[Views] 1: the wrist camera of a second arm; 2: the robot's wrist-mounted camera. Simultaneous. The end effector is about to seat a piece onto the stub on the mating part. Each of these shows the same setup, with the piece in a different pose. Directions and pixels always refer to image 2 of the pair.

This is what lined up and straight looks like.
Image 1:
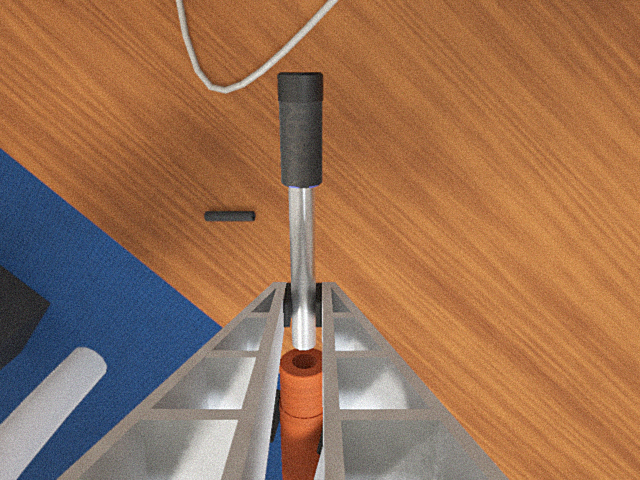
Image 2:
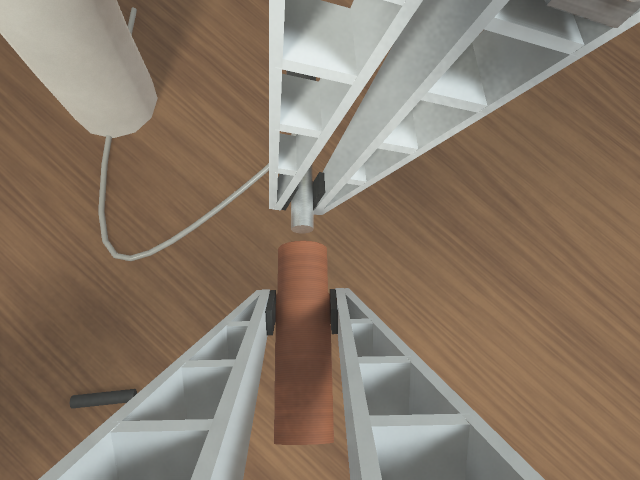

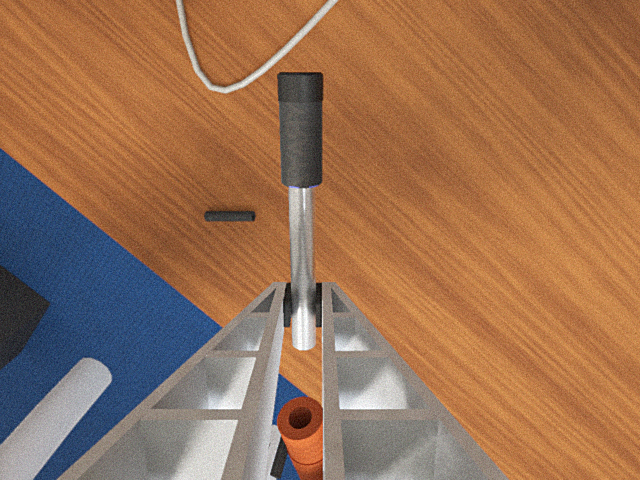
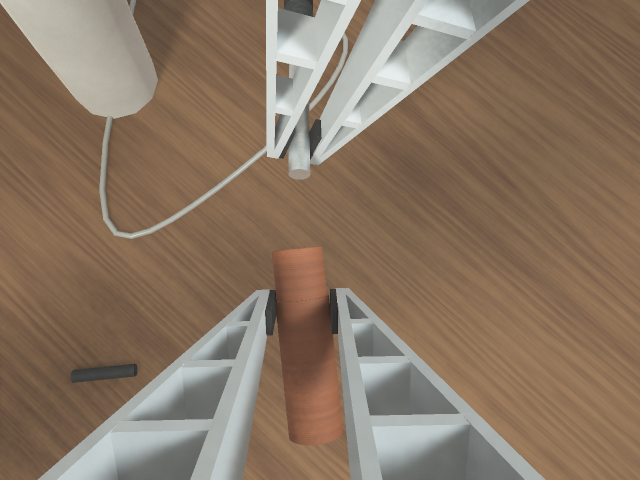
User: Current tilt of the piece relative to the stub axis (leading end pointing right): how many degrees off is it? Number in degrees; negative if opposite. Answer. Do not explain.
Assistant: -6

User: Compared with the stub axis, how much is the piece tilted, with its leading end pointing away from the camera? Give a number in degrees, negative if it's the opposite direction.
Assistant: -20

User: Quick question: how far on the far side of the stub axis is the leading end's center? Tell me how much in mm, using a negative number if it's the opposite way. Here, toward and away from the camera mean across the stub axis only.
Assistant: -3

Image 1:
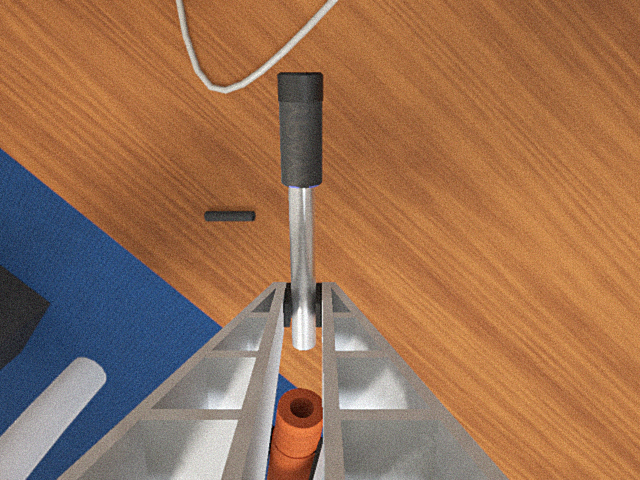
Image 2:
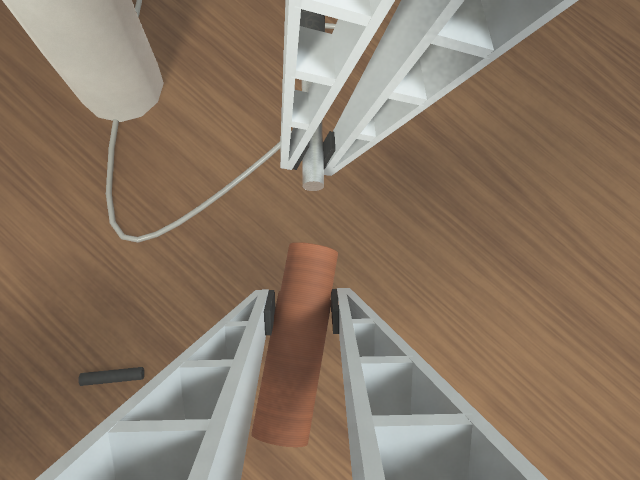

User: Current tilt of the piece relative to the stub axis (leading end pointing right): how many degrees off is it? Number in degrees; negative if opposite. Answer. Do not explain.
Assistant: 11

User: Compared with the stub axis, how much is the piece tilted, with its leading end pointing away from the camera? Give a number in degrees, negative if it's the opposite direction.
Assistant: -9

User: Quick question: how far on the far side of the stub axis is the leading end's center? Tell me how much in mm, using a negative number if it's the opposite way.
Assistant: -2

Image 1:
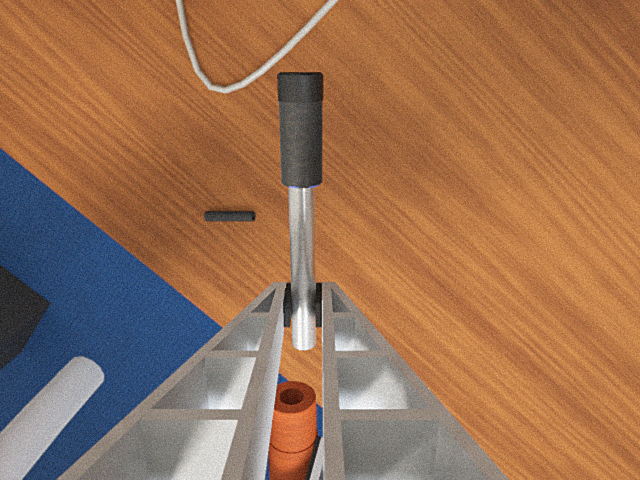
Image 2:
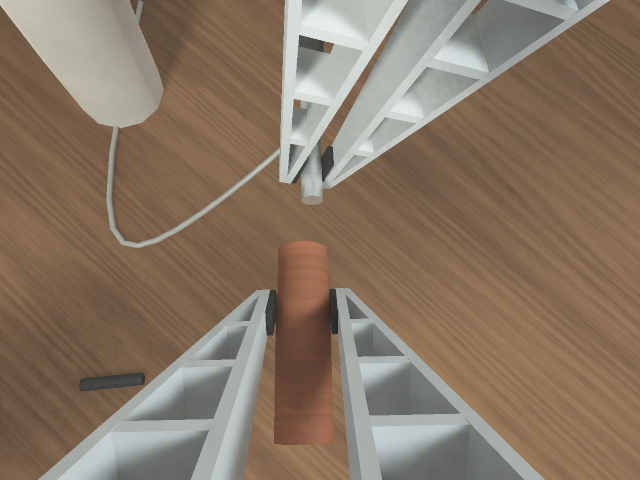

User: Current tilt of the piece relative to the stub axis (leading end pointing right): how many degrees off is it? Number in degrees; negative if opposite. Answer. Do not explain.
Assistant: 0

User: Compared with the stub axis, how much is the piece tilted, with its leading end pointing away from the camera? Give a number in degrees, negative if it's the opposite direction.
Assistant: 0

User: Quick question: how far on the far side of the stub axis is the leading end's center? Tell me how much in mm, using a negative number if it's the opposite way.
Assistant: -4

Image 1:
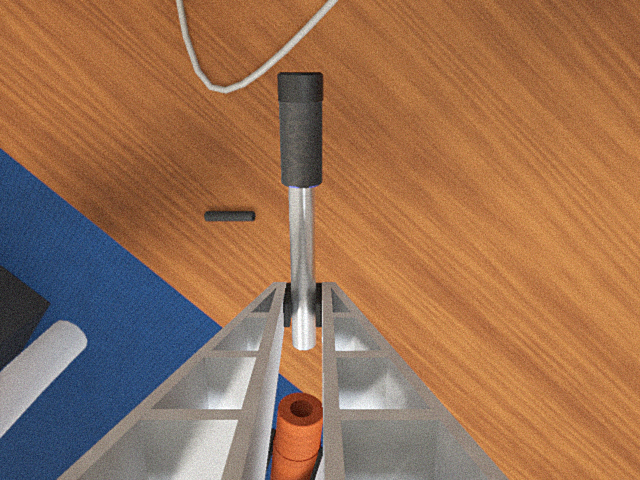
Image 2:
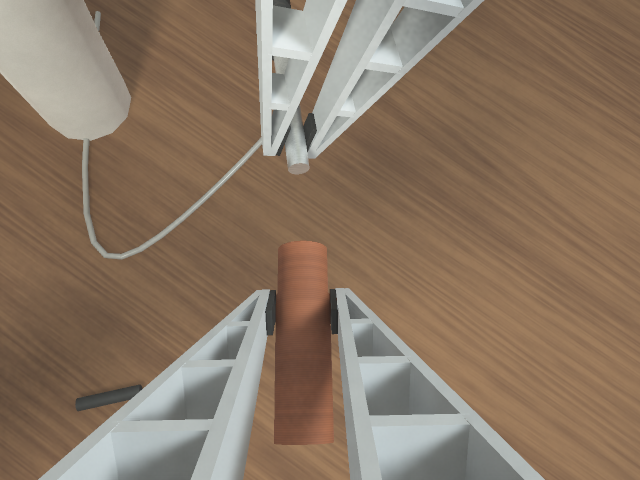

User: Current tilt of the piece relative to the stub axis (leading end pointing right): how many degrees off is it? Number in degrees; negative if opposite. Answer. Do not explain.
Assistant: 7

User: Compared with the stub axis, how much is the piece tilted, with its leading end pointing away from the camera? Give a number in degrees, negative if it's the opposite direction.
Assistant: -1

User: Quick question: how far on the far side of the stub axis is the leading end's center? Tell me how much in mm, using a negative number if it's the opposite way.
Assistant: 3
